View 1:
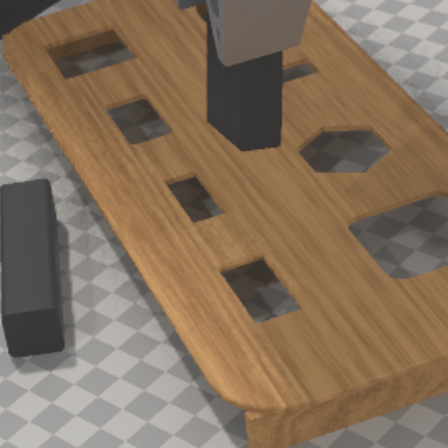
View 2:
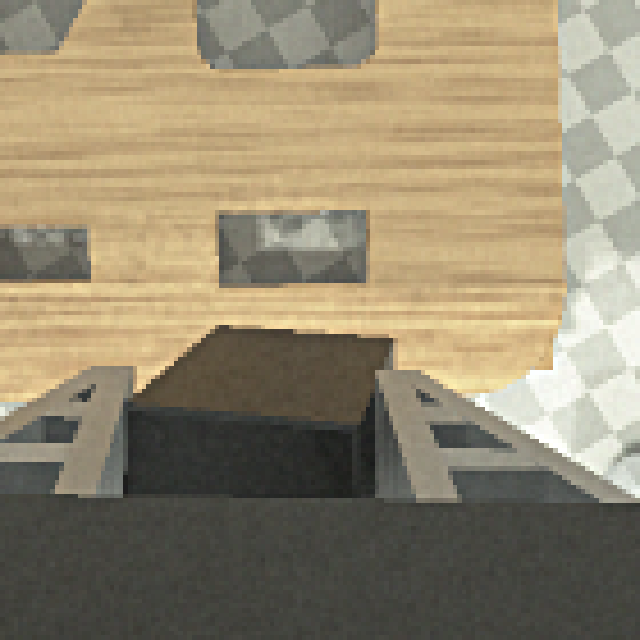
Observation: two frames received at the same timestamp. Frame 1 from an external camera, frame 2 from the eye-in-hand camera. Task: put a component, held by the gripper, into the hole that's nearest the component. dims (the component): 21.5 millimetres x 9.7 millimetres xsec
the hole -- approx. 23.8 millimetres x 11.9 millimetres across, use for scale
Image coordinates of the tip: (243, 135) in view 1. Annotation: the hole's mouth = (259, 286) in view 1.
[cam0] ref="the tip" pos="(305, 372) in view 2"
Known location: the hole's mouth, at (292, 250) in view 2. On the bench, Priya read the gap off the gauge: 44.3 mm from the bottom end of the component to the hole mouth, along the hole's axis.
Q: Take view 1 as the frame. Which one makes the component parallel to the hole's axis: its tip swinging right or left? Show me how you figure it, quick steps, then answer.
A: Tip at (243, 135)
10 mm back along its center line: (243, 92)
If it were straight, that would be at (239, 97)
The difference has a component of 4.6 px right
At about 4.51 px/mm, that's 4.6 / 4.51 = 1.0 mm
Its tail end leans asin(1.0 / 10) = 6° that way, so its tip points left
=> right
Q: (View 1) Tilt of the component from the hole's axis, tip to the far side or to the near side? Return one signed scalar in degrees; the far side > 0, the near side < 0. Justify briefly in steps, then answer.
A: If it were straight, the component would be seen about 57° from end-on
It's seen about 71° from end-on
Its tail end leans 71 - 57 = 14° to the far side, so its tip points to the near side
=> -14
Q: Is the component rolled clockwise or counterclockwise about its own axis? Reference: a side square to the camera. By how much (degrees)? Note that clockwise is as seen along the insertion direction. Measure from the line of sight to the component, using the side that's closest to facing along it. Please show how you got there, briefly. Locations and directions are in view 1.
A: Across its tip, its midline runs from (225, 137) to (260, 133)
Square to the camera, that would run from (224, 135) to (262, 135)
So it's rolled about 21° counterclockwise
=> counterclockwise, 21°
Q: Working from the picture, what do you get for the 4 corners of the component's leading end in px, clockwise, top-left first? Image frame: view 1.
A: (209, 124), (244, 119), (277, 147), (241, 151)
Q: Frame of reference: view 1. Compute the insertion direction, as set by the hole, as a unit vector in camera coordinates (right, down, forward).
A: [0.15, 0.76, 0.64]
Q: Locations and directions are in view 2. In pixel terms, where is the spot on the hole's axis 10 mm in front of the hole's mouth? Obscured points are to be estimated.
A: (294, 272)
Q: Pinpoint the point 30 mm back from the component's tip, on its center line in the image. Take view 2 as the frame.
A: (254, 446)
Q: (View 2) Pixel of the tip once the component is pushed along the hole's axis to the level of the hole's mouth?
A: (292, 252)
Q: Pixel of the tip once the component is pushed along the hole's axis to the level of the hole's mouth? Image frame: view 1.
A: (258, 287)
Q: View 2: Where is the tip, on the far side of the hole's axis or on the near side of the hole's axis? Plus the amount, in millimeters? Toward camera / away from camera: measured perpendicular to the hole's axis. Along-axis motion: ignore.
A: far side, 0.4 mm
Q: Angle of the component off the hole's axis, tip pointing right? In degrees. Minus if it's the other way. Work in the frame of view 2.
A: 11
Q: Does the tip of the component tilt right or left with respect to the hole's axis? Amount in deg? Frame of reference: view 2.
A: right, 11°
